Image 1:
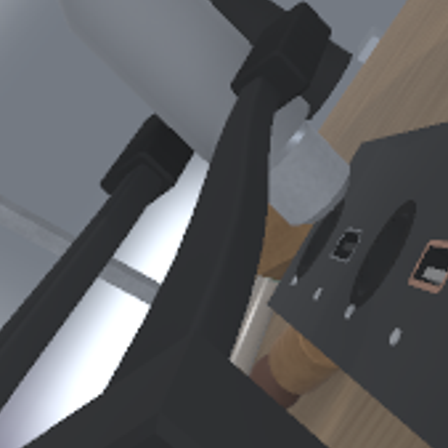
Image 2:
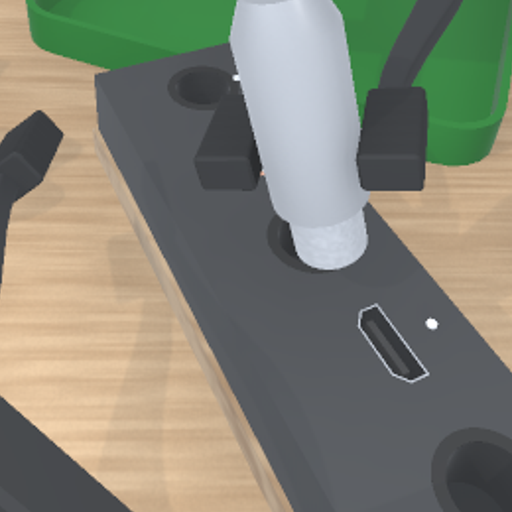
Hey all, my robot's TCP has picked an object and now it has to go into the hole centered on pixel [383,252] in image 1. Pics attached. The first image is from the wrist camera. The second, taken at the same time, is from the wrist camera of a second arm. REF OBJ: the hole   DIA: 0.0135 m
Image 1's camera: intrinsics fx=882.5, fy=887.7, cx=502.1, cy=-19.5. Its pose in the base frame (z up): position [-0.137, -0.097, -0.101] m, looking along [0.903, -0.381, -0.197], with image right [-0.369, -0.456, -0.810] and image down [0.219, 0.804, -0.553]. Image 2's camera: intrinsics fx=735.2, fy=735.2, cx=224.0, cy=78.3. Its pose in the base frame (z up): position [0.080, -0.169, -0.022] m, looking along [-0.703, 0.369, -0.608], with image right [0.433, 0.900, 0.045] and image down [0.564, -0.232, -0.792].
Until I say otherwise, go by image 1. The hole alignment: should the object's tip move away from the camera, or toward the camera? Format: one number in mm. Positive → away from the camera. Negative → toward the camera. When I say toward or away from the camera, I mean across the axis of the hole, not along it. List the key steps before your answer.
Image 1: leading end at (327,201), hole at (383,252)
Image 2: leading end at (332,249), hole at (311,237)
Let g be the gap along the axis, d the offset away from image 1's camera, and s the offset downward in image 1
s ≈ -2.3 mm
In image 1 it looks 12.1 mm out along the axis: 0.97 g + 0.24 d = 12.1
In image 2 it looks -1.4 mm out along the axis: 0.66 g - 0.62 d + 0.42 s = -1.4
Solving: g = 9.7 mm, d = 11.1 mm
Answer: -11.1
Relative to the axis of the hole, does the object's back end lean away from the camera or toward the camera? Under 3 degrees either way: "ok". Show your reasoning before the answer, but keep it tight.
If it were straight, the object would be seen about 80° from end-on
It's seen about 70° from end-on
Its back end leans 80 - 70 = 10° toward the camera, so its leading end points away from the camera
Answer: toward
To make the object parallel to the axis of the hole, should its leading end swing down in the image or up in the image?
up
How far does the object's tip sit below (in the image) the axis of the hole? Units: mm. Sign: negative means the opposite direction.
-2.3
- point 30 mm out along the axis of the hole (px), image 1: (211,151)
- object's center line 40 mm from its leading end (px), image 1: (149,23)
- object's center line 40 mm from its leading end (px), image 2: (293,65)
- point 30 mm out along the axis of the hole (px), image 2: (331,124)
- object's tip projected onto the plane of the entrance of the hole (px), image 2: (325,282)
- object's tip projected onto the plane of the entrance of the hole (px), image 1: (376,231)
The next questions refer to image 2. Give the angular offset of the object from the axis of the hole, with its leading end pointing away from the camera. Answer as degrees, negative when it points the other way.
-1
